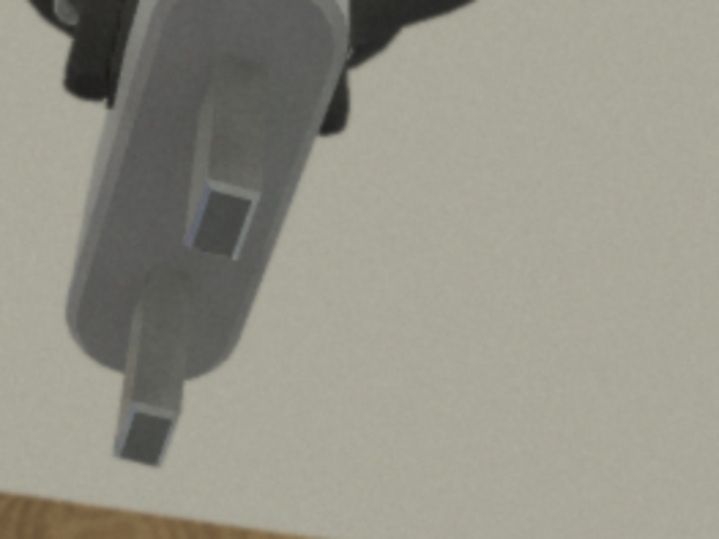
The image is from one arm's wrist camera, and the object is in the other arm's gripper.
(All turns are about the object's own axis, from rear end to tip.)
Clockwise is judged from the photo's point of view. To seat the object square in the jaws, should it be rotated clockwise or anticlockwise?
anticlockwise
